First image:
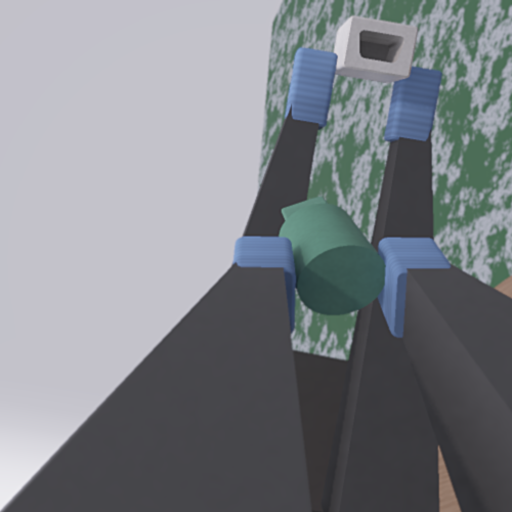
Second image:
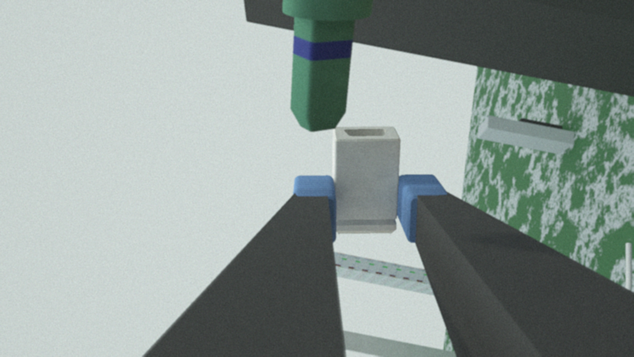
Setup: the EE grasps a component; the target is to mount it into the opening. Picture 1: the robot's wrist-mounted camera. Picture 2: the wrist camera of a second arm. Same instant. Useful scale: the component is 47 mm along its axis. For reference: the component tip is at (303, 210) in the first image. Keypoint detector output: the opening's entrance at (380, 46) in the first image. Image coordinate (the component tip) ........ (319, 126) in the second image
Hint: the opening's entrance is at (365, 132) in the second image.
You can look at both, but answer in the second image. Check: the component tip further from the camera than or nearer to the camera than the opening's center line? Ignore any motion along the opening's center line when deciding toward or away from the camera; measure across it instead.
nearer

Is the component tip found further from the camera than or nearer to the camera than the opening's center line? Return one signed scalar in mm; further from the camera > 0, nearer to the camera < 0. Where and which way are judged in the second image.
-36.9

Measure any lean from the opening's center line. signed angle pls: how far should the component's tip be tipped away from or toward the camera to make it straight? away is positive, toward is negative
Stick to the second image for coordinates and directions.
-7°

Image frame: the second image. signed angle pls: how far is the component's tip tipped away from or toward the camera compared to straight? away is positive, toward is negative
+7°

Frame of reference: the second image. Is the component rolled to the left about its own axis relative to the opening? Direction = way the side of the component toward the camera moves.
no

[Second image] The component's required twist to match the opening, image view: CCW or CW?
CW

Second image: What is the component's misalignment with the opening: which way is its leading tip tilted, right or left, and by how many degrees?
Left, 5 degrees

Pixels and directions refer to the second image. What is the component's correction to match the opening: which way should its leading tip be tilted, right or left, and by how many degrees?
Right, 5 degrees
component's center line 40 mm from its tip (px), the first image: (334, 266)
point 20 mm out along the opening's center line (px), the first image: (397, 36)
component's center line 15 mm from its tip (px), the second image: (325, 36)
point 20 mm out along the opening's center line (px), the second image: (367, 44)
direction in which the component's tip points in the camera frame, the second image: [-0.07, 0.88, 0.47]
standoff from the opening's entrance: 11.7 mm
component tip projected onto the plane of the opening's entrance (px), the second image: (319, 192)
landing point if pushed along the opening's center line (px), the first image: (299, 205)

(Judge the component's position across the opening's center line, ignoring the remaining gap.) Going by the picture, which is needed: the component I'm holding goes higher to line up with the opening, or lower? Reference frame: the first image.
higher

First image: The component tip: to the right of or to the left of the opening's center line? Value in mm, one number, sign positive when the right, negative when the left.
-17.0

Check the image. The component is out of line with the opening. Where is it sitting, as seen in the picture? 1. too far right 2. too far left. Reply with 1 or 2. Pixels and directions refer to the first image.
2
